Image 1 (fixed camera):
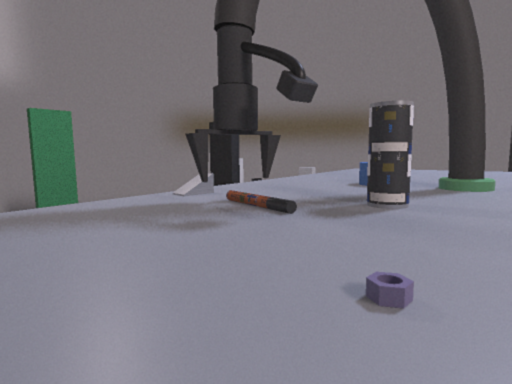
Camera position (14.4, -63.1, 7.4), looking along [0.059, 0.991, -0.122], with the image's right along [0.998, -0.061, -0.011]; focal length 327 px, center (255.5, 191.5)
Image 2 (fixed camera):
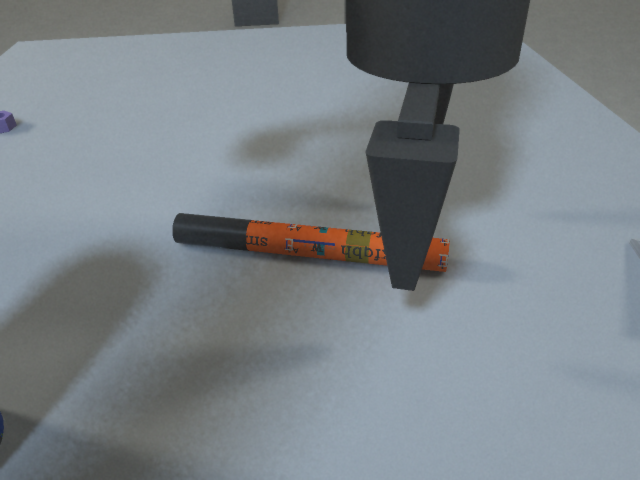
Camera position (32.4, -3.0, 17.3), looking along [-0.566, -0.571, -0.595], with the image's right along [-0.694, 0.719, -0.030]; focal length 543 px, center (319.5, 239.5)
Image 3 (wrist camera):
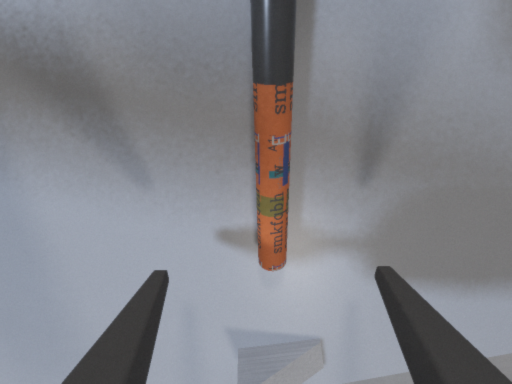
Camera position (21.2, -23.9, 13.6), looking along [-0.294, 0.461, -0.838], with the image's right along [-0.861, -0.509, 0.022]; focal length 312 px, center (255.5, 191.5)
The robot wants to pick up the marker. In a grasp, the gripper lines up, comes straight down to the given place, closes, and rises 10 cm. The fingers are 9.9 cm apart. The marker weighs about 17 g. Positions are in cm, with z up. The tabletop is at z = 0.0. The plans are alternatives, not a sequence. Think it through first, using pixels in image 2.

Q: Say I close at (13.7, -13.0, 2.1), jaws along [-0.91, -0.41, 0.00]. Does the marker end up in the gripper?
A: Open fingertips: (433, 307) and (467, 185)
Their height above the table: 2.1 cm
Way in: clear.
Between the pads: nothing. They close 0.5 cm short of it.
Answer: No

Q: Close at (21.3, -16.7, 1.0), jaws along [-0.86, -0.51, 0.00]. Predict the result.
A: Open fingertips: (243, 392) and (309, 236)
Their height above the table: 1.0 cm
Way in: a finger hits the marker at (314, 227).
Answer: A finger hits the marker on the way in.

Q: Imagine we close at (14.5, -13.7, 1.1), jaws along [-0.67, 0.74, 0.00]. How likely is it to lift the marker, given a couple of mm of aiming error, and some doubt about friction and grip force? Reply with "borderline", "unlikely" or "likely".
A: Open fingertips: (324, 258) and (533, 256)
Their height above the table: 1.1 cm
Way in: clear.
The fingers overlap it by 0.5 cm from their tips.
They only catch its edge, so the first finger pushes it aside.
Answer: unlikely
